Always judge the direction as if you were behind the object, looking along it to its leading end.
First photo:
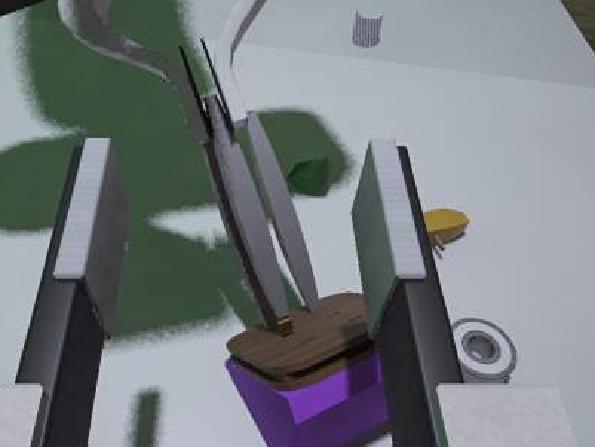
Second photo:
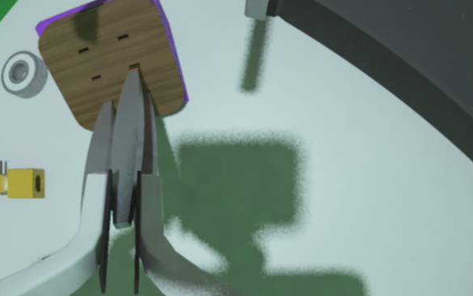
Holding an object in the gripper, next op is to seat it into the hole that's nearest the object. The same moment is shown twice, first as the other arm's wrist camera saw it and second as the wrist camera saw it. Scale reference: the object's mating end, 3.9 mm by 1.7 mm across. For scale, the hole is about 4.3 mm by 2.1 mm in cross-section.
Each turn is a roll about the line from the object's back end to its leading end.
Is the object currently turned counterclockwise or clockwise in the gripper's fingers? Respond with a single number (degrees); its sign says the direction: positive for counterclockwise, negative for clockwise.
21.8
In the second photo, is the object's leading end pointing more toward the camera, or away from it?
Away
